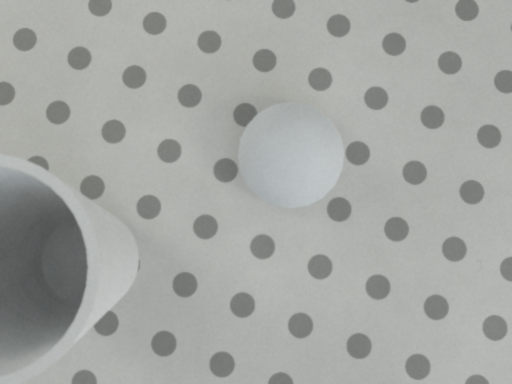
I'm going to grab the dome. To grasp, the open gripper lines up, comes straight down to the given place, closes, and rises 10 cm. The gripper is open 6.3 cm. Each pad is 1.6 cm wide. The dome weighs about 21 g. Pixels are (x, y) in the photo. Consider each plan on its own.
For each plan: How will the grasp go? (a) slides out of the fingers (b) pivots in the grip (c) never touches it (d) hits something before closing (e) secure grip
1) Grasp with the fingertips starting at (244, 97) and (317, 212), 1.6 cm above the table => a
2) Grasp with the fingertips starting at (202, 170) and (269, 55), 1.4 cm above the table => c
